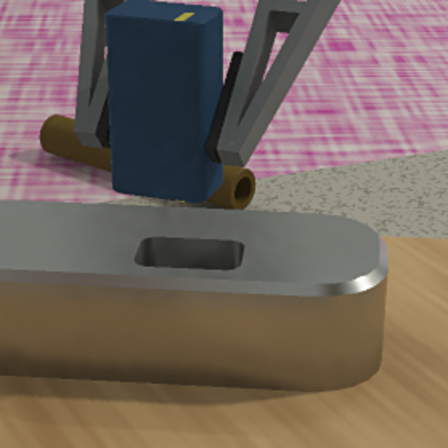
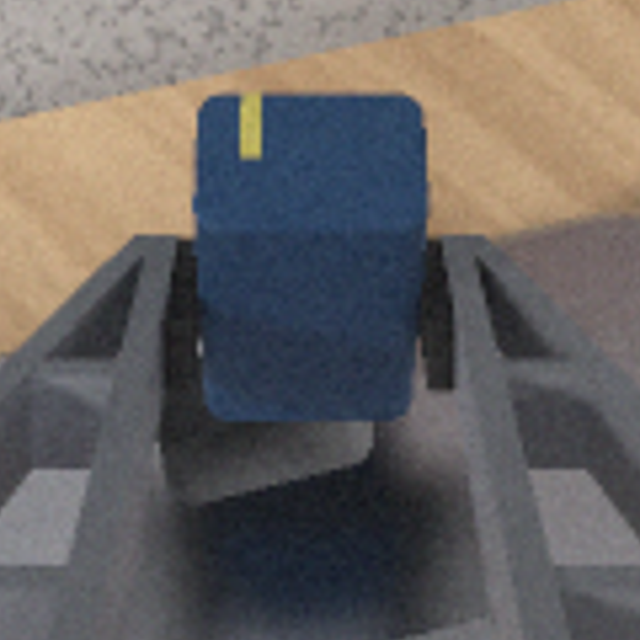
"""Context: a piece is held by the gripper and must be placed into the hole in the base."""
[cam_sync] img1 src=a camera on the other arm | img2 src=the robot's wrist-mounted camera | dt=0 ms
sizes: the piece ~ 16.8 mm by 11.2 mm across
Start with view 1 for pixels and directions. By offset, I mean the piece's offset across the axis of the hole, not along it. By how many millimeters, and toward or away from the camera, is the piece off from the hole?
1.9 mm away from the camera.
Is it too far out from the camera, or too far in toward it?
Too far out from the camera, 1.9 mm.
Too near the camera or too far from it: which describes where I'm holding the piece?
Too far from it.
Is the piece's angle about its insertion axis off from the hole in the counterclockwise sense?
No.
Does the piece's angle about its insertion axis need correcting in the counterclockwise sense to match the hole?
Yes.
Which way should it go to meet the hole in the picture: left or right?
Right
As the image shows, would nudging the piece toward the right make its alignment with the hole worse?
No
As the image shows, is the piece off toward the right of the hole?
No
